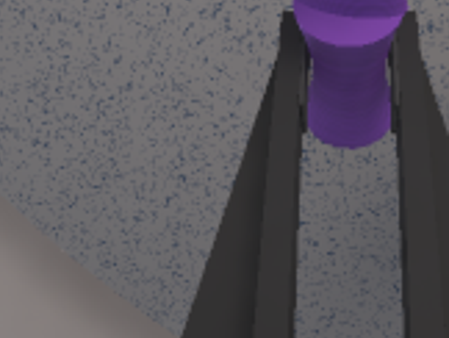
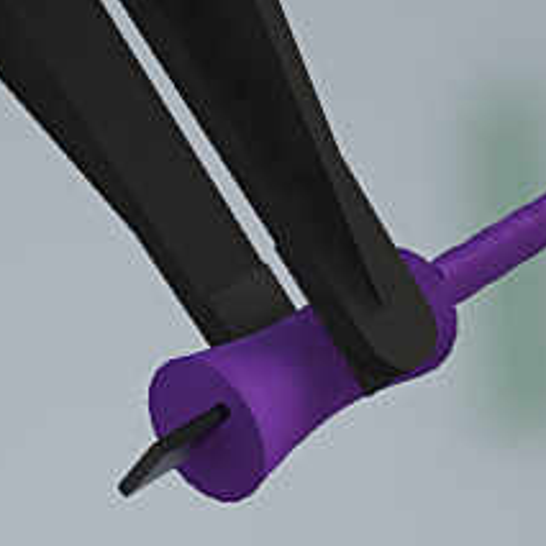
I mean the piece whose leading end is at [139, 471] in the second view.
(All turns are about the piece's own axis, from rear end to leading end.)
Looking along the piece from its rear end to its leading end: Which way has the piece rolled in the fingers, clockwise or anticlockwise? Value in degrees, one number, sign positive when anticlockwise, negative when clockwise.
-11

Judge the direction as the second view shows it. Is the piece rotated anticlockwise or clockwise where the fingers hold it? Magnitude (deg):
11 degrees anticlockwise

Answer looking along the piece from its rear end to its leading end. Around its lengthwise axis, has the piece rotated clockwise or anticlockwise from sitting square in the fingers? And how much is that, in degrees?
11 degrees clockwise

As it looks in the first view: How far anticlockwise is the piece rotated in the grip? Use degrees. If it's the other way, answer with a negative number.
-11
